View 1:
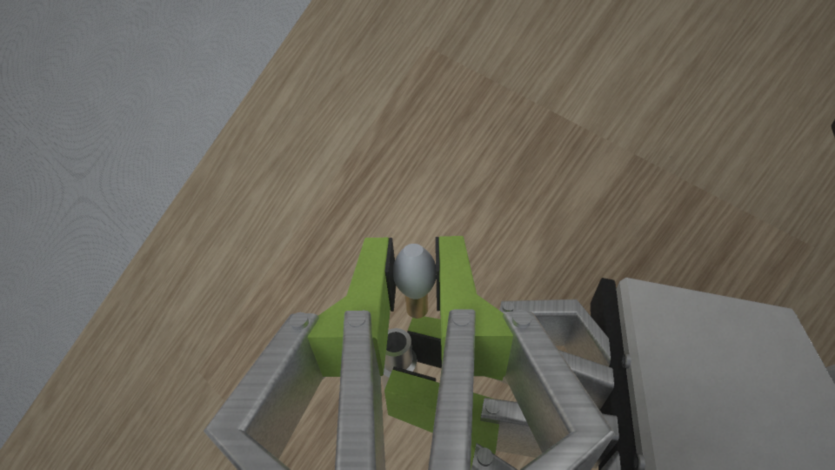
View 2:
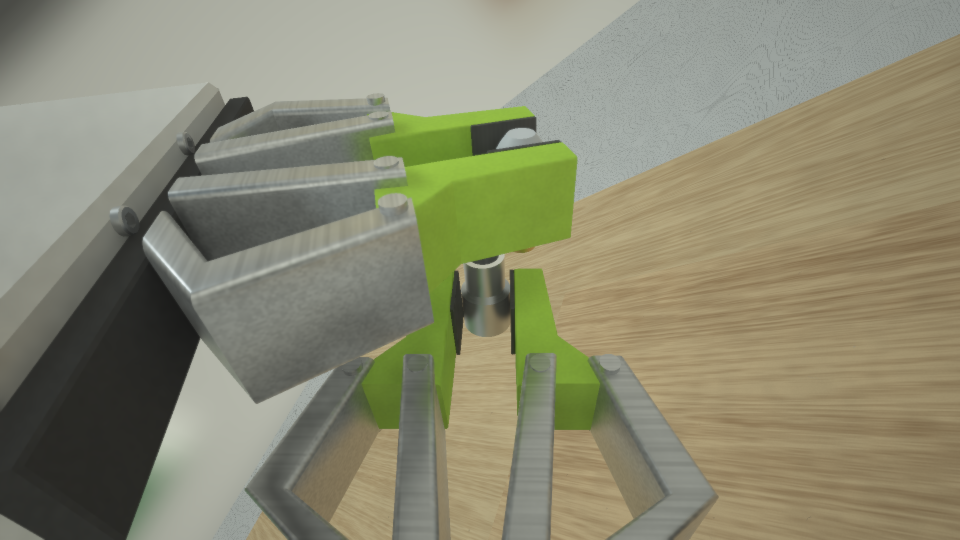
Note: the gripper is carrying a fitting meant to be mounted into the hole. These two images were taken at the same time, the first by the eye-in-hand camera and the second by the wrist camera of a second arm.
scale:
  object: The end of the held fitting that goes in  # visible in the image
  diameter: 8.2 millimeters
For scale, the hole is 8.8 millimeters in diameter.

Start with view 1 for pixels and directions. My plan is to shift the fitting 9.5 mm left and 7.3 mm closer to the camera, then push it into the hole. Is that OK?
Yes. It's already straight, so go ahead.
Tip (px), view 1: (417,309)
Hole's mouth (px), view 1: (394,341)
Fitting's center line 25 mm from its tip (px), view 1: (414,261)
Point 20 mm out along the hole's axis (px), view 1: (389,306)
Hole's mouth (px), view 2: (483,255)
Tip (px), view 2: (520,244)
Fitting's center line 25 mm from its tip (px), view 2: (521,154)
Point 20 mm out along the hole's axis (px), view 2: (479,193)
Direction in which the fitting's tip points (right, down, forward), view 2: [0.06, 0.78, 0.62]
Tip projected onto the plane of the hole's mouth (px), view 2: (520,267)
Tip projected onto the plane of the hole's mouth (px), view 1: (418,322)
